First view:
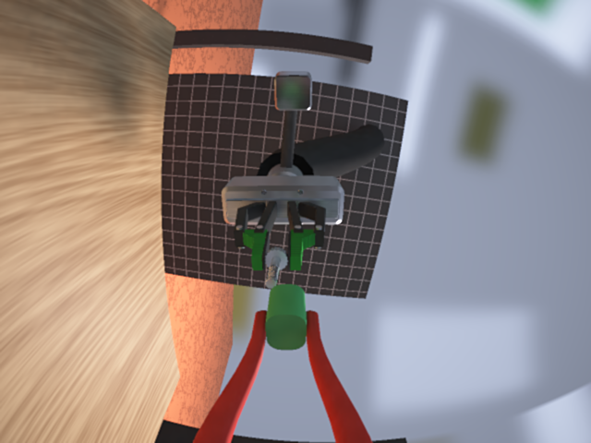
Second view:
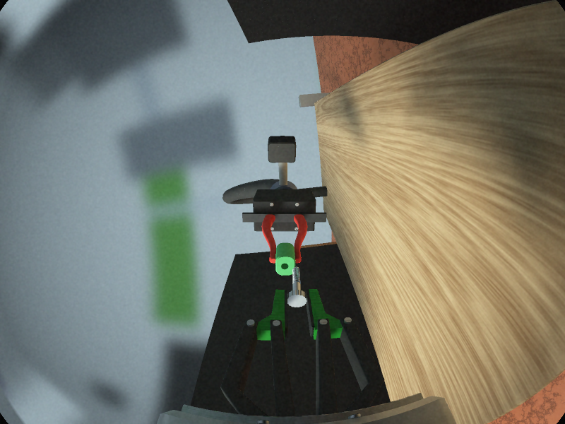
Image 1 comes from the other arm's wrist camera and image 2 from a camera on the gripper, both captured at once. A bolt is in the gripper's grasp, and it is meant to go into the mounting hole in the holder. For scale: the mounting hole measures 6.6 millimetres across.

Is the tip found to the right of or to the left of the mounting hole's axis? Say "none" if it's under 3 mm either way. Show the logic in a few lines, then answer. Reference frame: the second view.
Tip at [296, 269], mounting hole at [284, 266]
Gap along the axis ≈ 9.8 mm
Pushed straight in, it lands at [295, 262]
Its miss has a component of 11.2 px right
Scale that way ≈ 1.14 px/mm
Offset = 11.2 / 1.14 = 9.8 mm
Answer: right
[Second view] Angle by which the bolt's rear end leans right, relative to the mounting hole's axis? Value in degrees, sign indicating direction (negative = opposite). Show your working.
Tip at [296, 269]
30 mm back along its center line: [296, 295]
If it were straight, that would be at [298, 293]
The difference has a component of 1.8 px left
At about 1.39 px/mm, that's 1.8 / 1.39 = 1.3 mm
Its rear end leans asin(1.3 / 30) = 2° that way, so its tip points right
Answer: -2
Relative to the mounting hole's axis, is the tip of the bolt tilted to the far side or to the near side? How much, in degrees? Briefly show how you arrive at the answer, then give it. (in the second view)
Tip at [296, 269]
30 mm back along its center line: [296, 295]
If it were straight, that would be at [298, 293]
The difference has a component of 2.5 px to the far side
At about 0.99 px/mm, that's 2.5 / 0.99 = 2.5 mm
Its rear end leans asin(2.5 / 30) = 5° that way, so its tip points to the near side
Answer: 5° to the near side
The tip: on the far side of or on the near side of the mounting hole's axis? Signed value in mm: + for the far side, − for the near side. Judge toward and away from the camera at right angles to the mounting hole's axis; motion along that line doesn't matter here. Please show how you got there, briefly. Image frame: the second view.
The second view: tip at [296, 269], mounting hole at [284, 266]
The first view: tip at [270, 283], mounting hole at [288, 301]
Let g be the gap along the axis, d the offset away from the second view's camera, and s the offset to the right in the second view
s ≈ 9.8 mm
In the second view it looks 2.7 mm out along the axis: 0.58 g + 0.82 d - 0.04 s = 2.7
In the first view it looks 8.7 mm out along the axis: 0.61 g - 0.8 d + 0.02 s = 8.7
Solving: g = 9.8 mm, d = -3.2 mm
Answer: -3.2
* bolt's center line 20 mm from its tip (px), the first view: [274, 267]
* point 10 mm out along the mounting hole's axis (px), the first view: [288, 289]
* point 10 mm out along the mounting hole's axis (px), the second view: [284, 273]
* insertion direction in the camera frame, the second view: [0.00, -0.35, 0.94]
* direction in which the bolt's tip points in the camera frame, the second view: [0.04, -0.43, 0.90]
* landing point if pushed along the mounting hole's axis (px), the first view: [269, 294]
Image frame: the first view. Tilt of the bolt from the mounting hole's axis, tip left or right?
left
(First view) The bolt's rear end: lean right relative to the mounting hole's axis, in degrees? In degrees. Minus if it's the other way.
3
